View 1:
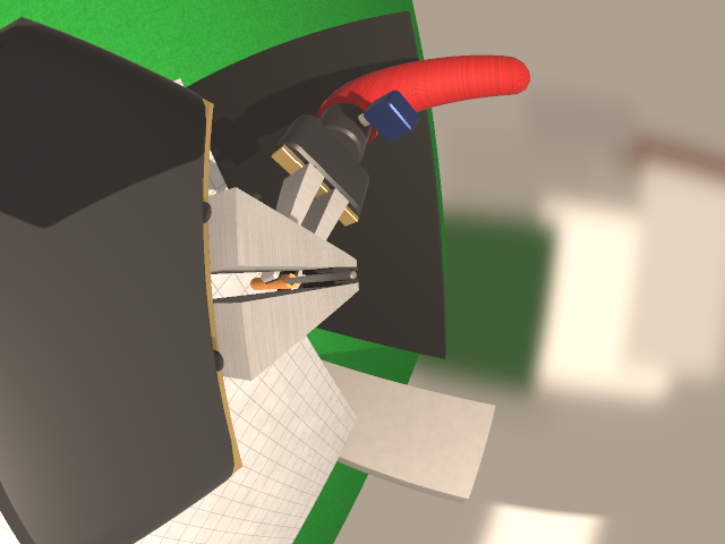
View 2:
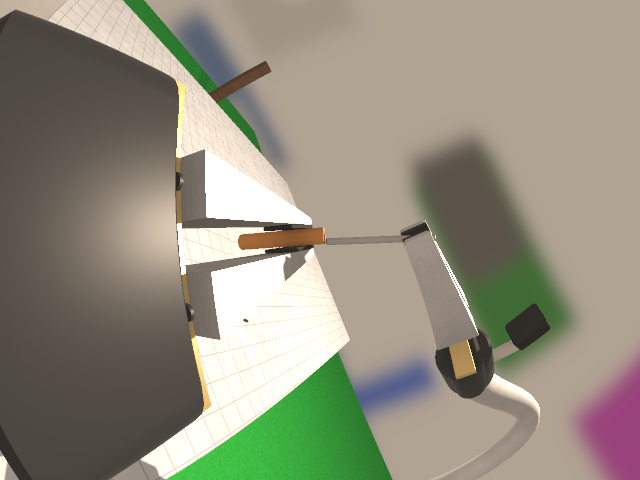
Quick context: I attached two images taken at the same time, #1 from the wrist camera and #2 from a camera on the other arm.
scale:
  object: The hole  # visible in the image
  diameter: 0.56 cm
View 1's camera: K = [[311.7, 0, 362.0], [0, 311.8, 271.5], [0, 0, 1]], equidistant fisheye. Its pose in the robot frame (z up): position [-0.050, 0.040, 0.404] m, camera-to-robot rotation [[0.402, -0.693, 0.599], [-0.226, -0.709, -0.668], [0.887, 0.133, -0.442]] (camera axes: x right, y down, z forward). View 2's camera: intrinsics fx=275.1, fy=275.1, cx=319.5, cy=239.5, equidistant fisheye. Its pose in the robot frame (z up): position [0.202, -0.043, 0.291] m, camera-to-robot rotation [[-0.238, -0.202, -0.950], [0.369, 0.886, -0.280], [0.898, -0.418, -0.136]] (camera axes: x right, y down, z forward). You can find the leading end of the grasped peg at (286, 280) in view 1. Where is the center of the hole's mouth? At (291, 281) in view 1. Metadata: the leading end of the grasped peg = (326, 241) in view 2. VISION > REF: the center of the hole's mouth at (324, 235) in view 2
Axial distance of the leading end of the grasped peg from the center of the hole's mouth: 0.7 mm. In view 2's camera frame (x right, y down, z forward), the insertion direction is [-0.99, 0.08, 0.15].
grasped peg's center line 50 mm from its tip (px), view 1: (334, 276)
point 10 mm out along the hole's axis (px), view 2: (341, 234)
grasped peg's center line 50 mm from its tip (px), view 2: (410, 238)
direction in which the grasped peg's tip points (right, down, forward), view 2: [-0.99, 0.04, 0.13]
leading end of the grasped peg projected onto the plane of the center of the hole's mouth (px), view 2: (325, 241)
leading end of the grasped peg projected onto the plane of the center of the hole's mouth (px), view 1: (286, 280)
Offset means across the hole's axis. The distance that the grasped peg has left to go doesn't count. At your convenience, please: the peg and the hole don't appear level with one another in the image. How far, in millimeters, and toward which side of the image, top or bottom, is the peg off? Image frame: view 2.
Toward the bottom, 3.6 mm
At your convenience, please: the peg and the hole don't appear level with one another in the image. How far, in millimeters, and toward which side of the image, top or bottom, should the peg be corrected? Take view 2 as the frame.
Toward the top, 3.6 mm
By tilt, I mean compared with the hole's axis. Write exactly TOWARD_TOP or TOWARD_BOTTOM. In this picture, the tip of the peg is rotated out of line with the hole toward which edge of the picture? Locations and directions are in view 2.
TOWARD_TOP
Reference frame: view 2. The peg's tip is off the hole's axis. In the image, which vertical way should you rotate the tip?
Down
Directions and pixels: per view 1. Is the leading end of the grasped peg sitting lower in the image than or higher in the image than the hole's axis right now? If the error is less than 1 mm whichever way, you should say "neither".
neither
